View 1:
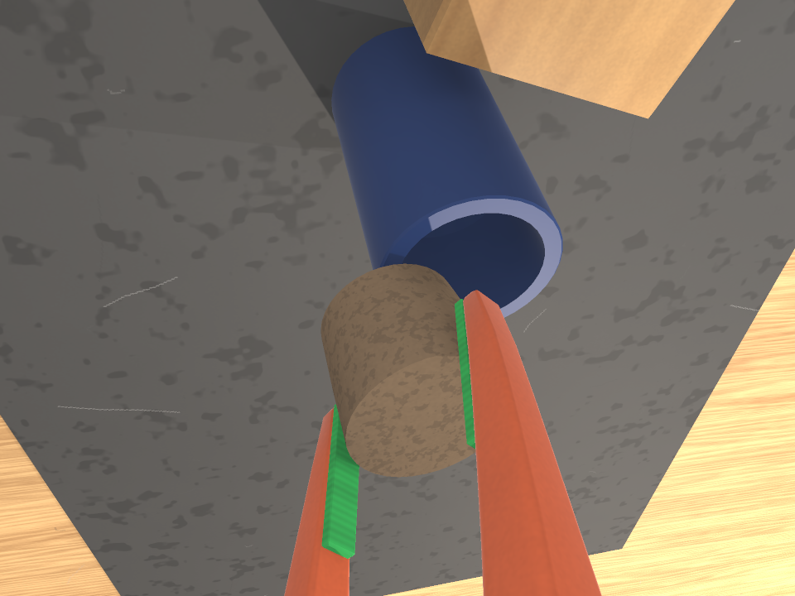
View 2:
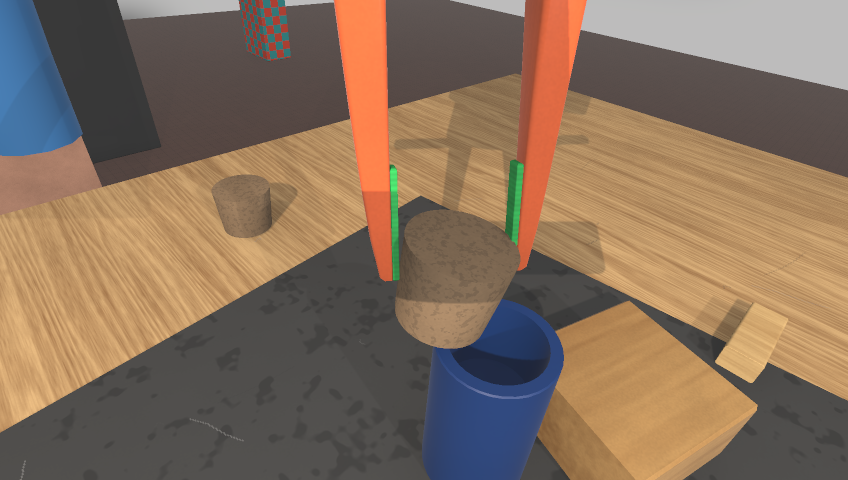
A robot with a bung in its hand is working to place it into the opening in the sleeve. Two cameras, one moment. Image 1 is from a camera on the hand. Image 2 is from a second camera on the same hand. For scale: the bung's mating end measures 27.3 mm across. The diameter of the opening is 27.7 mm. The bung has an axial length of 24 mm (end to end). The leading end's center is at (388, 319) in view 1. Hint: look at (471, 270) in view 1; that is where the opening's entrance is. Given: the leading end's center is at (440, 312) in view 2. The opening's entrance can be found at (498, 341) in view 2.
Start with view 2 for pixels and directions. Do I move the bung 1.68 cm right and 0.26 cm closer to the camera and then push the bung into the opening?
Not yet. Swing the bung's rear end 8° left and 3° closer to the camera, pivoting on its leading end. Then make that move, and slide it straight in.
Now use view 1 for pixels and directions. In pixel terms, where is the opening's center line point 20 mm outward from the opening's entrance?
(503, 356)
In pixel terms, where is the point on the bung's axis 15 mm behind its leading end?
(415, 378)
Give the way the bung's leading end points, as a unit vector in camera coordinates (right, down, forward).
[-0.30, -0.64, 0.71]
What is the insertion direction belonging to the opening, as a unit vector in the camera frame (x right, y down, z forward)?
[-0.20, -0.73, 0.65]
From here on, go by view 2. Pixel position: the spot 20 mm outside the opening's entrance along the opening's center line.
(511, 286)
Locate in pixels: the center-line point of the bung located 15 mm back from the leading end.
(453, 270)
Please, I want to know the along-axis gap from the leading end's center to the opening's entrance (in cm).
0.40
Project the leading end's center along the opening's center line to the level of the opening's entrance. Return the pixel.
(439, 322)
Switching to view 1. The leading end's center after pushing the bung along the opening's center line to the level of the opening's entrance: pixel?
(384, 303)
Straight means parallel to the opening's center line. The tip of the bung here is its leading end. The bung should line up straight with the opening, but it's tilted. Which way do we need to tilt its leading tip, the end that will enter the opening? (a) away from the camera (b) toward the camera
b
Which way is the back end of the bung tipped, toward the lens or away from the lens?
Toward the lens
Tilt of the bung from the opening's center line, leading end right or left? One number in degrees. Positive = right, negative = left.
-7
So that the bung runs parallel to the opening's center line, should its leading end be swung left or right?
right
